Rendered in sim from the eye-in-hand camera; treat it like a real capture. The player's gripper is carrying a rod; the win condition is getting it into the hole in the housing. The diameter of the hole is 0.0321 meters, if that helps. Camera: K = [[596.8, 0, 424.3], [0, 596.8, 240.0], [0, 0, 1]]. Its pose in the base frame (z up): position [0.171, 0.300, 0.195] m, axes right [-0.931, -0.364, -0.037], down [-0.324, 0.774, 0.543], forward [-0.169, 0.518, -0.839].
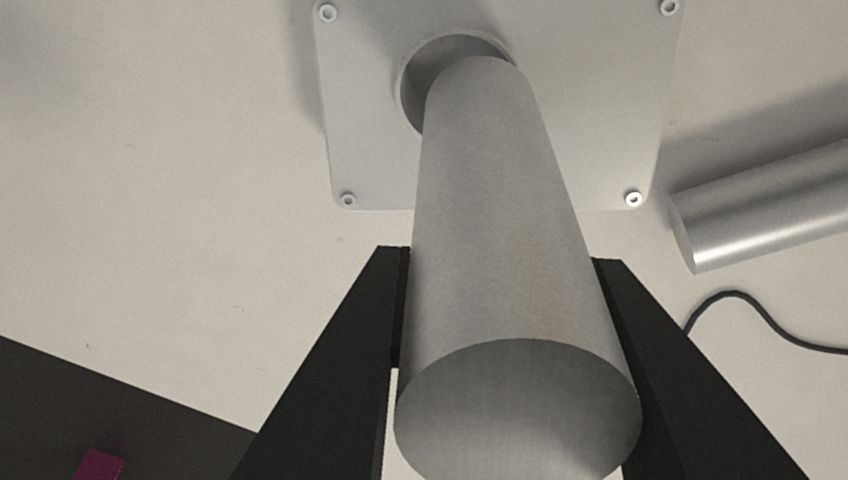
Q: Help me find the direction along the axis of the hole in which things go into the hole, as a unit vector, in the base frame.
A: [0.00, 0.00, -1.00]

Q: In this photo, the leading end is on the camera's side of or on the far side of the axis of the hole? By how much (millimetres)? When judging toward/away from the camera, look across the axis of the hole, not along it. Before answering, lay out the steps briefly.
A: Leading end at (480, 111), hole at (457, 93)
Gap along the axis ≈ 8.0 mm
Pushed straight in, it lands at (478, 100)
Its miss has a component of 9.2 px away from the camera
Scale that way ≈ 3.5 px/mm
Offset = 9.2 / 3.5 = 2.6 mm
=> 2.6 mm to the far side

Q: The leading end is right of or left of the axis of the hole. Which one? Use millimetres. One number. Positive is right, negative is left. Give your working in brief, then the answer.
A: Leading end at (480, 111), hole at (457, 93)
Gap along the axis ≈ 8.0 mm
Pushed straight in, it lands at (478, 100)
Its miss has a component of 20.6 px right
Scale that way ≈ 3.63 px/mm
Offset = 20.6 / 3.63 = 5.7 mm
=> 5.7

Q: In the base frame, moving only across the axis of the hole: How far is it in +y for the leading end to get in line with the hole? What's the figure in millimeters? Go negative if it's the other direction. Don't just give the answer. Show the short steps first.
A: Move right ≈ -5.7 mm, along [-0.89, -0.46, 0.00]
Move away from the camera ≈ -2.6 mm, along [-0.46, 0.89, 0.00]
y: -5.7 × -0.46 + -2.6 × 0.89 = 0.3 mm
=> 0.3

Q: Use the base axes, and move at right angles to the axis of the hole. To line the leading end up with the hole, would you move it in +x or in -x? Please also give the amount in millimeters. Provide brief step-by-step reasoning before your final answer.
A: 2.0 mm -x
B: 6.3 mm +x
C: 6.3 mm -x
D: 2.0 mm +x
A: Move right ≈ -5.7 mm, along [-0.89, -0.46, 0.00]
Move away from the camera ≈ -2.6 mm, along [-0.46, 0.89, 0.00]
x: -5.7 × -0.89 + -2.6 × -0.46 = 6.3 mm
=> B

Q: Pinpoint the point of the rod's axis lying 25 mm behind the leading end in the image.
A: (484, 150)

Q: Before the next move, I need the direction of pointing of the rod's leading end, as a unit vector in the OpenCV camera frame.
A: [0.04, -0.54, 0.84]

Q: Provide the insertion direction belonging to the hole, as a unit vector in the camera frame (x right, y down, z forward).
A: [0.04, -0.54, 0.84]

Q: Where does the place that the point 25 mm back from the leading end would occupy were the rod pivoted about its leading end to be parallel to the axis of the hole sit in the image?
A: (484, 150)

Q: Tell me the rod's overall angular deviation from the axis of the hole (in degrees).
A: 0
